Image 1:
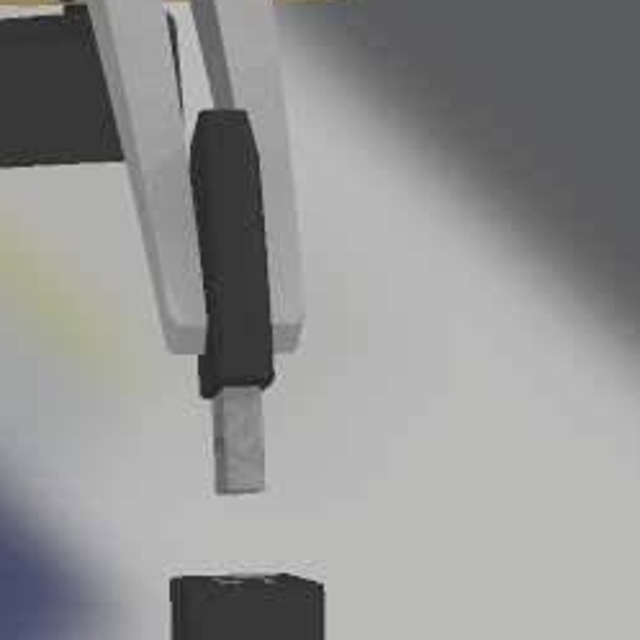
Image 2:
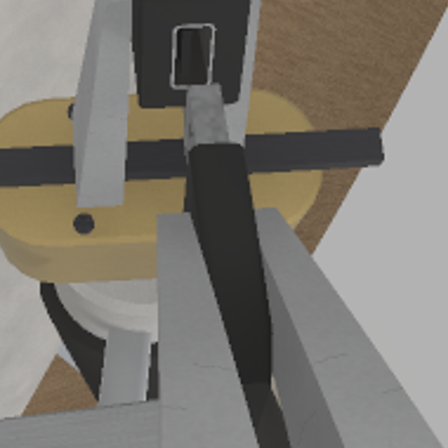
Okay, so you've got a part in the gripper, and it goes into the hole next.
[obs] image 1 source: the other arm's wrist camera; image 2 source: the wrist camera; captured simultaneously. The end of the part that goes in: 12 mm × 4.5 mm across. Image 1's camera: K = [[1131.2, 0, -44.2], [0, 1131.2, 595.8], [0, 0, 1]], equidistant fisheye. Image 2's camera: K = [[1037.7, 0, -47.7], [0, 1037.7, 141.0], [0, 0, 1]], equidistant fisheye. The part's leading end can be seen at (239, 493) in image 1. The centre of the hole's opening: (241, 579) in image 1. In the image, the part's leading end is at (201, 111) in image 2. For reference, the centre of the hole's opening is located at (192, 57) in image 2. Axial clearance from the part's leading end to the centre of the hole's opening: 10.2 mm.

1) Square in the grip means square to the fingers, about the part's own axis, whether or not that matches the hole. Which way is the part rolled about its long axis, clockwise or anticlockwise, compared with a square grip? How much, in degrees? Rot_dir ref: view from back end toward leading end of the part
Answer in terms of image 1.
0°

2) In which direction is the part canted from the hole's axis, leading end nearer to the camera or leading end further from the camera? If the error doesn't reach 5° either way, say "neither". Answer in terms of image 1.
neither

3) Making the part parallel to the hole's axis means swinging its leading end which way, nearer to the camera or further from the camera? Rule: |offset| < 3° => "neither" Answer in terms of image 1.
neither
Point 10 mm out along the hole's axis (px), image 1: (239, 494)
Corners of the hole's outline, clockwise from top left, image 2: (176, 27), (212, 25), (207, 84), (173, 86)
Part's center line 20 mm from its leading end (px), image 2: (218, 232)
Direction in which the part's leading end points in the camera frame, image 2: [0.03, -0.79, 0.62]
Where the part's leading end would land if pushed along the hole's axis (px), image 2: (192, 58)
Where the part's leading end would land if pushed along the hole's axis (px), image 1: (241, 579)

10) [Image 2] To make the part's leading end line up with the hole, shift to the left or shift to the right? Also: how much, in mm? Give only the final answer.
0 mm
